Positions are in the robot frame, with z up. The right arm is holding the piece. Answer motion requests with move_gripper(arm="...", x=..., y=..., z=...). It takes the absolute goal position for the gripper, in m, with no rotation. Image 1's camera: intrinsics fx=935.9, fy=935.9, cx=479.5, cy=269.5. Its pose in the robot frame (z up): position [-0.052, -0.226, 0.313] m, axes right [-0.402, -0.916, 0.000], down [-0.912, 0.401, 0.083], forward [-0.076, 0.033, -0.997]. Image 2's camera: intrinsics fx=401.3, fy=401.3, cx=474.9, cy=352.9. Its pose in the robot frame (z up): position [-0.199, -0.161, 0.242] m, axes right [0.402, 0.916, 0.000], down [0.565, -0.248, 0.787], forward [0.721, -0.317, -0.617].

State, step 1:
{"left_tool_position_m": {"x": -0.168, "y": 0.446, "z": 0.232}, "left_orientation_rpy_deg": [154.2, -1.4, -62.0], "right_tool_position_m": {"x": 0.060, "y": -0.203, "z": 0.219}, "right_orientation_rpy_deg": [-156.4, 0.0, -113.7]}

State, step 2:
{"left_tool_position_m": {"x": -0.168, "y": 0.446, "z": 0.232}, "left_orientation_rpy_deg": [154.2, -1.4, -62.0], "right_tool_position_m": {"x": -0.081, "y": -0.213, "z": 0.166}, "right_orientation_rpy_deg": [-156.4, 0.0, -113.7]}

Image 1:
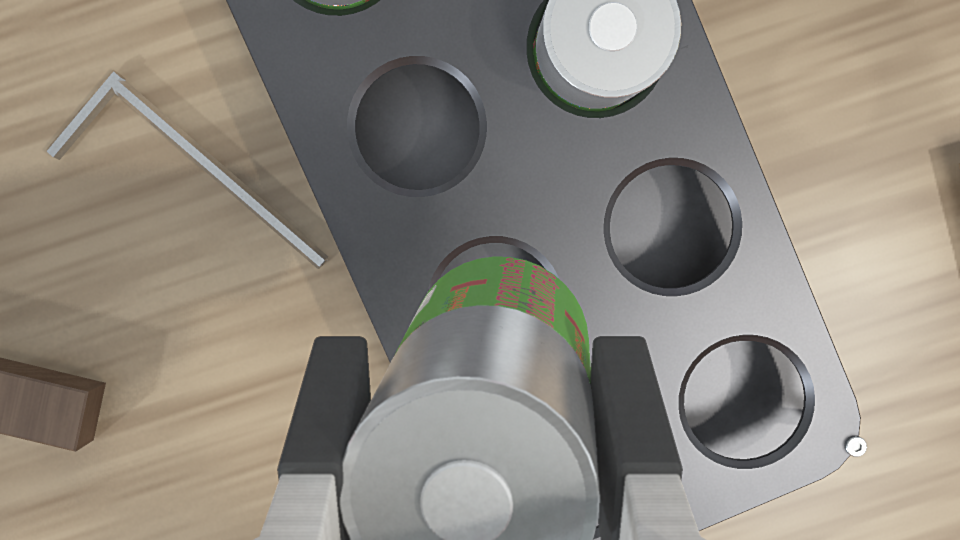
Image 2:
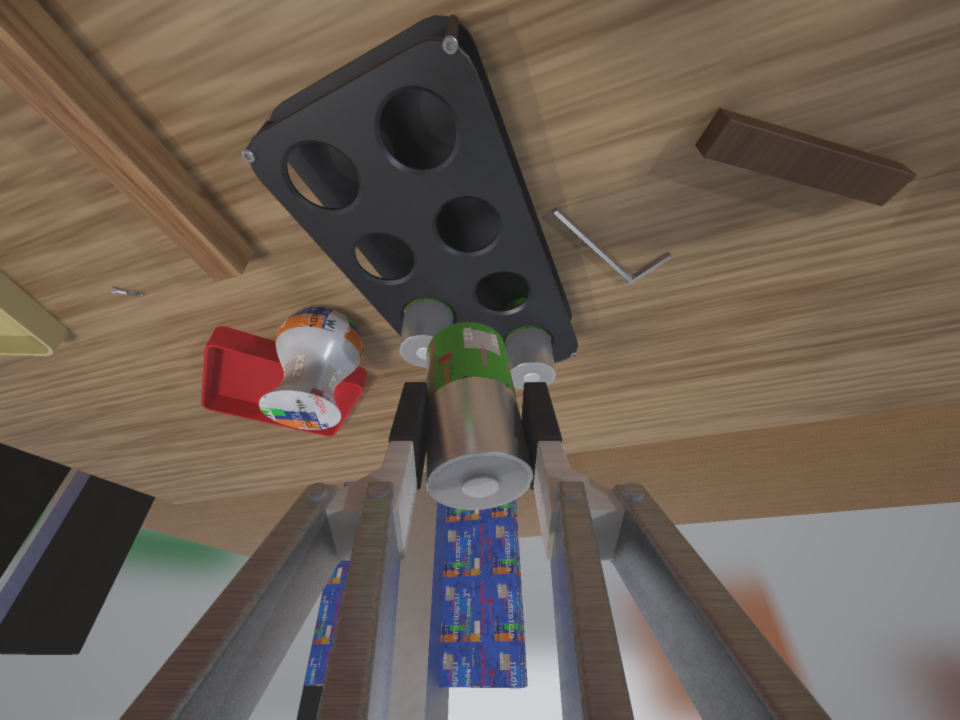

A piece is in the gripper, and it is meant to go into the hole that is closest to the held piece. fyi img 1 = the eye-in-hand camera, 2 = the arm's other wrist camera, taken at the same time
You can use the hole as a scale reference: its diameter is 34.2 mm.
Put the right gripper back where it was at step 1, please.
move_gripper(arm="right", x=0.060, y=-0.203, z=0.219)
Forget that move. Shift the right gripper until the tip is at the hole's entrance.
move_gripper(arm="right", x=-0.084, y=-0.212, z=0.083)
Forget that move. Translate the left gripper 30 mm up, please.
move_gripper(arm="left", x=-0.168, y=0.446, z=0.262)
